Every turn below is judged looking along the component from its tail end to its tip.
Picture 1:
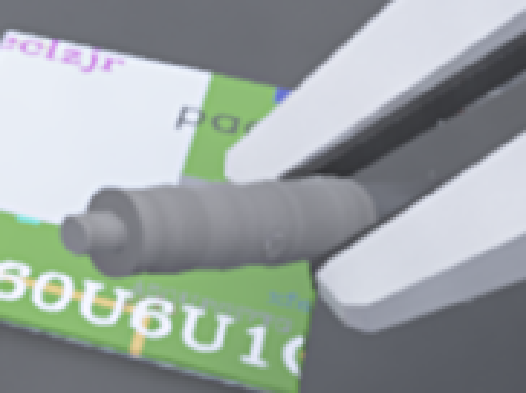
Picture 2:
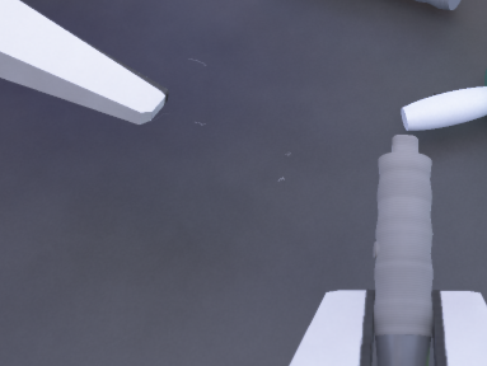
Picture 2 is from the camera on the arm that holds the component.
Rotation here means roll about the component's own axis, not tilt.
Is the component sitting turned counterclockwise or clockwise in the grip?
clockwise

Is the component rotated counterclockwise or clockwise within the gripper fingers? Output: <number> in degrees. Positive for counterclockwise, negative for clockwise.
-12.3
